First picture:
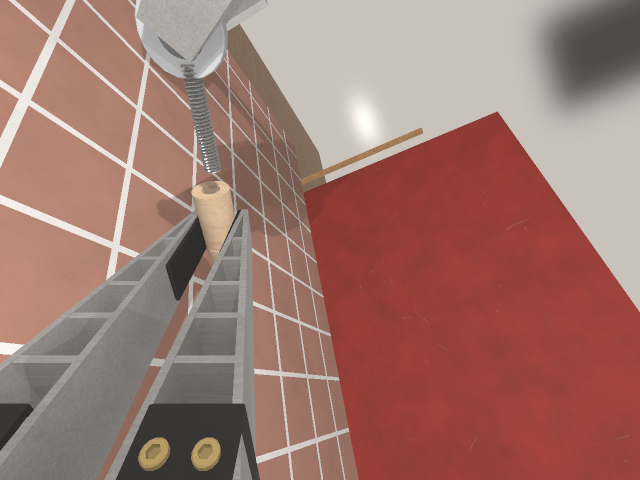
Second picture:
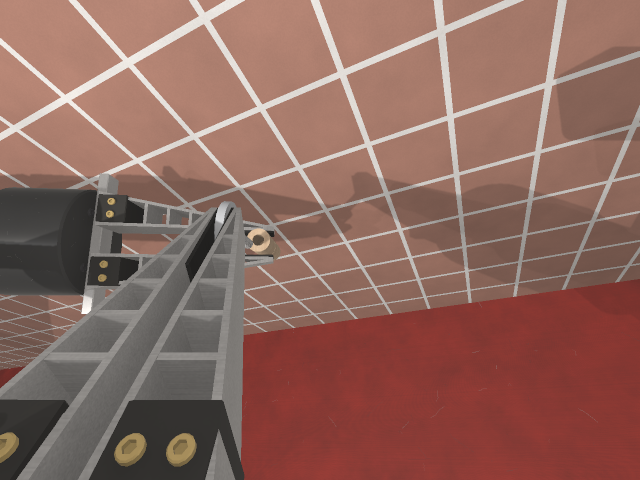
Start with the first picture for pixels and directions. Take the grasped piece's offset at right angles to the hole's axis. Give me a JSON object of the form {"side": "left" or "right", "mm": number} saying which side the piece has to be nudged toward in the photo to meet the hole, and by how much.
{"side": "left", "mm": 2}
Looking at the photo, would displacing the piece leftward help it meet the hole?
Yes
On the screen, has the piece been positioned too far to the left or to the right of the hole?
It has been positioned too far to the right.
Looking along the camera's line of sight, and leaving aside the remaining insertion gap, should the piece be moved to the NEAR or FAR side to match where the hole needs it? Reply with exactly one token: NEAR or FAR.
FAR
